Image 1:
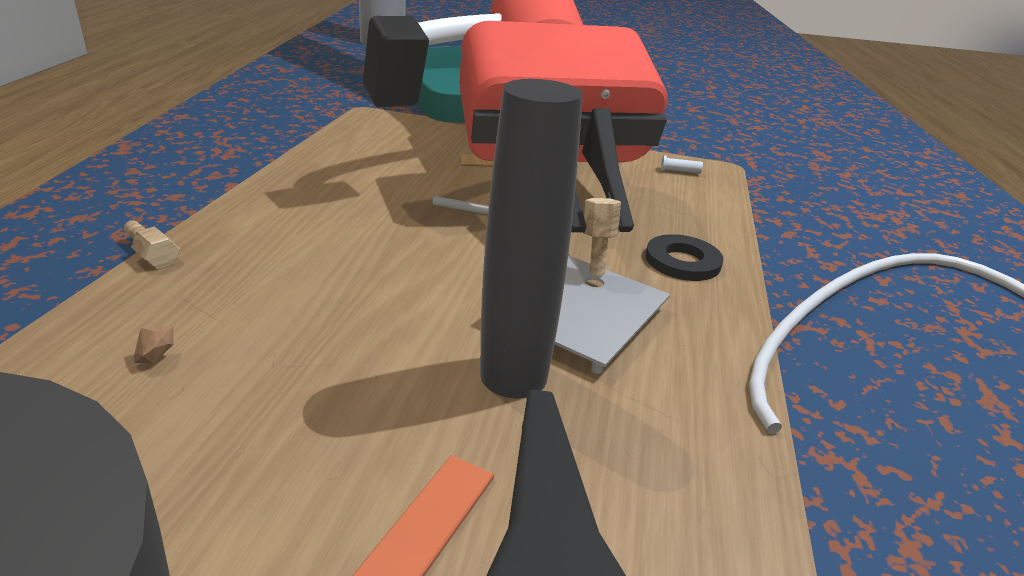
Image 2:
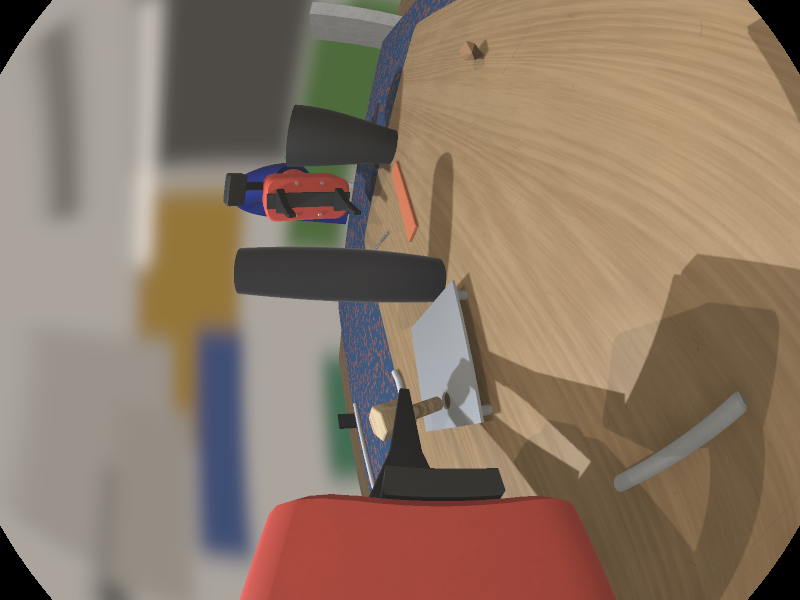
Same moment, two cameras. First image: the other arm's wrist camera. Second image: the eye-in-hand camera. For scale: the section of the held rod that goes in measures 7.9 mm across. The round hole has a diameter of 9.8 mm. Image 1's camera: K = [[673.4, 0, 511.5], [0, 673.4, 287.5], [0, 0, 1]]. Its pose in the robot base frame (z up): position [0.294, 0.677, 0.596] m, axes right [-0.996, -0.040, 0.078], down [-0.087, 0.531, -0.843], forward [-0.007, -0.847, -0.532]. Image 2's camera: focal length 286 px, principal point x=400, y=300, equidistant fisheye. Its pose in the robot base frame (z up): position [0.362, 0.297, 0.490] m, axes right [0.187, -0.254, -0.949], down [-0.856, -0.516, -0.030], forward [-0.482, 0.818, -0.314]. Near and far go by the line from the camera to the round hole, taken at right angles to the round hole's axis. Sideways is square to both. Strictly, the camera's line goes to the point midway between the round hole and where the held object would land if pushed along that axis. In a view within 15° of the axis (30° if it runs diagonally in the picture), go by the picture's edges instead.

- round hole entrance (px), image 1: x=594, y=282
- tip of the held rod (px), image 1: x=597, y=273
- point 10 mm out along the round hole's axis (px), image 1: x=597, y=265
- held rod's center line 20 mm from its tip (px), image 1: x=600, y=234
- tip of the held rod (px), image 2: x=438, y=403
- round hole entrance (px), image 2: x=446, y=400
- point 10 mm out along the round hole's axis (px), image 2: x=429, y=402
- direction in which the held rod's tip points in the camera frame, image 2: [0.83, -0.08, 0.55]
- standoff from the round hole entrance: 4.8 mm
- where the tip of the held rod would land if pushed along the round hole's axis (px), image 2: x=446, y=402
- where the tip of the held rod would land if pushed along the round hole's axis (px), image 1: x=595, y=281

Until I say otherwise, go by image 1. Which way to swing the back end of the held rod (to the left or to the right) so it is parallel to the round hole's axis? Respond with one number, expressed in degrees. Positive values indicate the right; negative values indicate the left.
5

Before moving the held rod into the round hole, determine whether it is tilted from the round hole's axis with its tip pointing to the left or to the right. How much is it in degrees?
right, 5°

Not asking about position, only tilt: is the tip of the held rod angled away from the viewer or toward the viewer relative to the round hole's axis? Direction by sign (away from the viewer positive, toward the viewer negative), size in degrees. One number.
-15

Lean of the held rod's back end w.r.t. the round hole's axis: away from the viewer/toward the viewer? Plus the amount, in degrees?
away, 15°

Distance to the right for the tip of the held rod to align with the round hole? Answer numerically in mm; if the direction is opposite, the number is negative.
-0.5

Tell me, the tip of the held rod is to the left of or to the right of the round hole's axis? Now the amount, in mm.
right, 0.5 mm
